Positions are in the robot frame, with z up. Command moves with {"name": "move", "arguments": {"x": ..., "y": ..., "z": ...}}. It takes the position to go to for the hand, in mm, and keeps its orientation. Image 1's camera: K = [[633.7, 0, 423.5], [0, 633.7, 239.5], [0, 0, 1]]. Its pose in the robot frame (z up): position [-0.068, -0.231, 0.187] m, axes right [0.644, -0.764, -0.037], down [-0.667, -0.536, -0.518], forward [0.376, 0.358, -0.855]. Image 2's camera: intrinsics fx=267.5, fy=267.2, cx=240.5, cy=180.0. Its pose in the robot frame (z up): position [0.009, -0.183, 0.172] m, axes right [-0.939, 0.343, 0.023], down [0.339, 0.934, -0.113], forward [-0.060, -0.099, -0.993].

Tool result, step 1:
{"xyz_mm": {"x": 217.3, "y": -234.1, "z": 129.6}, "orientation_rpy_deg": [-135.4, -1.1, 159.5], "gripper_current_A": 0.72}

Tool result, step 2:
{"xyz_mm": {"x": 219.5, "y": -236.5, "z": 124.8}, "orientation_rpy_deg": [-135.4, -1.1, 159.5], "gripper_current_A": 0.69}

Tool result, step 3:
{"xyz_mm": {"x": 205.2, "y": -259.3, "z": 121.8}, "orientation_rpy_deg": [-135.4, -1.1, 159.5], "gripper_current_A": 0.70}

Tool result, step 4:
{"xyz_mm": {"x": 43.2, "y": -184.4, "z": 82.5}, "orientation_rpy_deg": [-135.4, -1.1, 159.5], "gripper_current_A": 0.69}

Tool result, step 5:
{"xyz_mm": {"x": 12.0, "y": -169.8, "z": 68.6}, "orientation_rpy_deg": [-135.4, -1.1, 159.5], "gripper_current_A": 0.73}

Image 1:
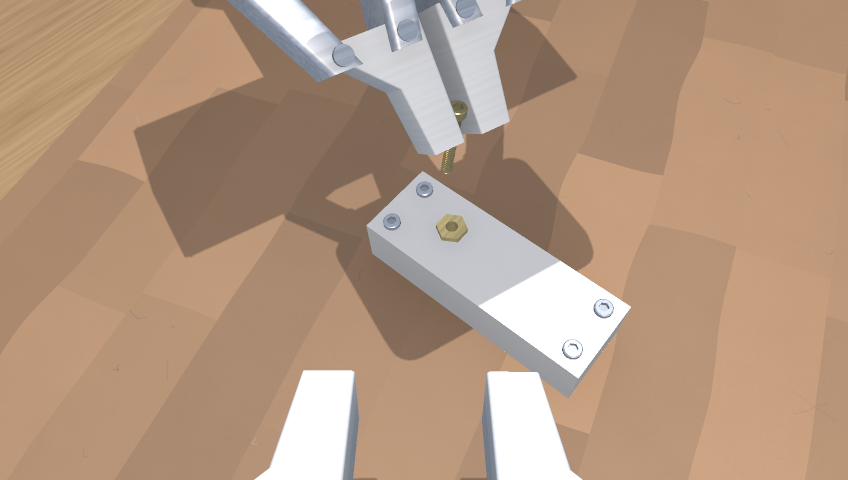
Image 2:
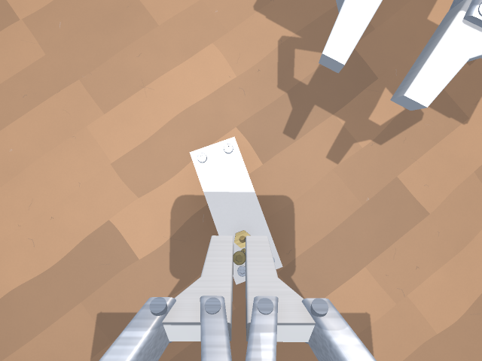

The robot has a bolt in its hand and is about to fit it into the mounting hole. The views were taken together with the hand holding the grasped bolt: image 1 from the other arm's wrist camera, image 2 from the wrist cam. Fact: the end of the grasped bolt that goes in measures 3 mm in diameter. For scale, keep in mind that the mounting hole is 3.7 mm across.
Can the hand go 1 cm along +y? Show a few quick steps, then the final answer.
Now at {"x": 12.0, "y": -169.8, "z": 68.6}
Move by {"x": 0.0, "y": 10.0, "z": 0.0}
x: 12.0 + 0.0 = 12.0
y: -169.8 + 10.0 = -159.8
z: 68.6 + 0.0 = 68.6
Final answer: {"name": "move", "arguments": {"x": 12.0, "y": -159.8, "z": 68.6}}
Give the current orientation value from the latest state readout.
[-135.4, -1.1, 159.5]
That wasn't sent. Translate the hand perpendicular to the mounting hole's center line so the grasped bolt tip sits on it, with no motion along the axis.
{"name": "move", "arguments": {"x": 11.1, "y": -172.4, "z": 68.6}}
